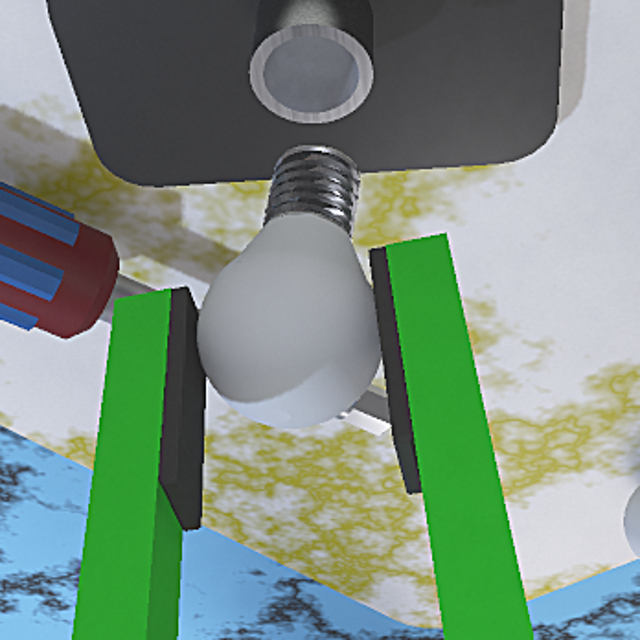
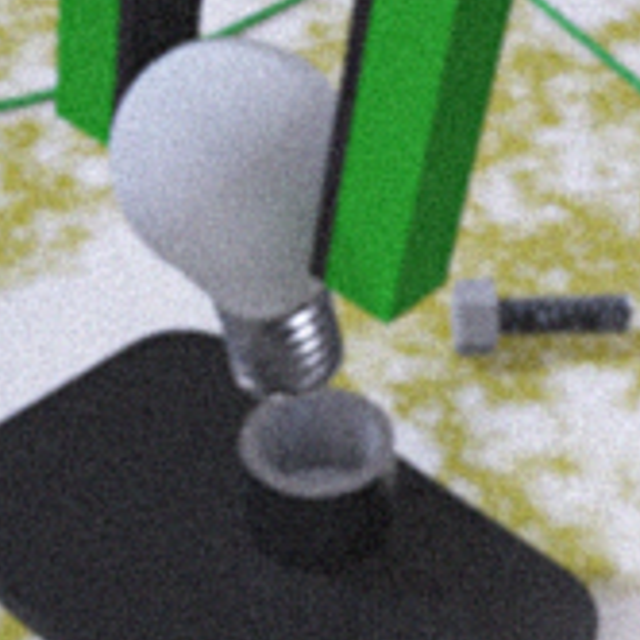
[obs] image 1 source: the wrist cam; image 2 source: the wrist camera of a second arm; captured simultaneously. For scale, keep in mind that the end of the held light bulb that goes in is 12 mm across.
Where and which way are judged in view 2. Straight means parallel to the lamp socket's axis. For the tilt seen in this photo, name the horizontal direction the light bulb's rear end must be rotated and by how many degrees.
Right, 9°

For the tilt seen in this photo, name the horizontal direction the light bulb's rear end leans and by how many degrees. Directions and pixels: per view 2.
Left, 9°

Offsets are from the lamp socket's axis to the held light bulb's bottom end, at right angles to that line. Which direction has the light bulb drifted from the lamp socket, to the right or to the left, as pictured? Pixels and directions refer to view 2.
It has drifted to the left.

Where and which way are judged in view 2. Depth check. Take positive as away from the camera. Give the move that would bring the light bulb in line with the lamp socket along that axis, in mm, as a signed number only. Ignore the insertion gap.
+3.8
